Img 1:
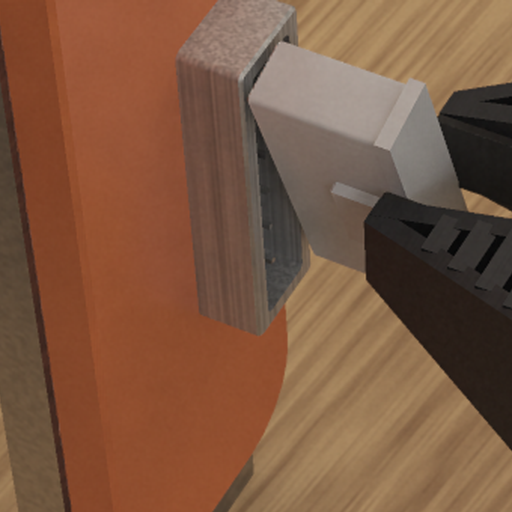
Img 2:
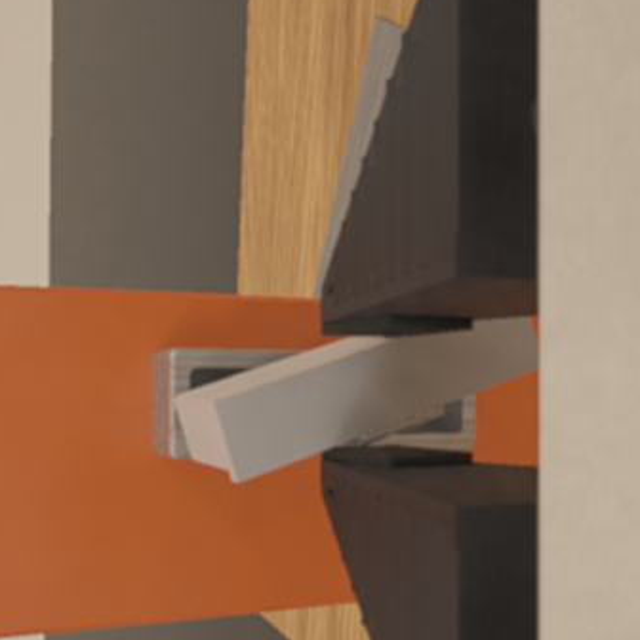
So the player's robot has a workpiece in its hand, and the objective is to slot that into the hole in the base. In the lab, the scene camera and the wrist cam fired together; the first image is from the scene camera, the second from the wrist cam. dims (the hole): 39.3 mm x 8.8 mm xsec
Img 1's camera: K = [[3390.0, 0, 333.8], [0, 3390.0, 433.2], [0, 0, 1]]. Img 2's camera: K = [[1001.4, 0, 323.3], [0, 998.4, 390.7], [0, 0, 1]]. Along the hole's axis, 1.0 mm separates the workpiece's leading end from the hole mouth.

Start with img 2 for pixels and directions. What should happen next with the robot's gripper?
Turn the workpiece 18° clockwise, as seen from its tail end. Move the workpiece 2.8 mm toward the bottom of the picture and 2.3 mm to the far side. Then push it straight in.
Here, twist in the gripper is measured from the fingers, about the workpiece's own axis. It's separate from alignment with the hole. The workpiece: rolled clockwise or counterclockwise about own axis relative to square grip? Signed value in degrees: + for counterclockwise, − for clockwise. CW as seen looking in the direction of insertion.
18
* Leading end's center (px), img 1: (296, 151)
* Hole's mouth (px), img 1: (278, 177)
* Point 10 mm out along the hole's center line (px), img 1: (354, 204)
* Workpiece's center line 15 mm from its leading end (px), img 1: (410, 192)
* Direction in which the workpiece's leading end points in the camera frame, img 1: [-0.88, -0.34, 0.34]
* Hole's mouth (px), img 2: (334, 402)
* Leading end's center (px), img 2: (322, 380)
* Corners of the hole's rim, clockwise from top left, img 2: (189, 367), (463, 370), (462, 433), (189, 439)
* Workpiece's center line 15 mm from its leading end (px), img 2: (376, 382)
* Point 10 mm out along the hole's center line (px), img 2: (370, 403)
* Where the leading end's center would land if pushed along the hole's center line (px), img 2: (319, 380)
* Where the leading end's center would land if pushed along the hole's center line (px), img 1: (289, 148)
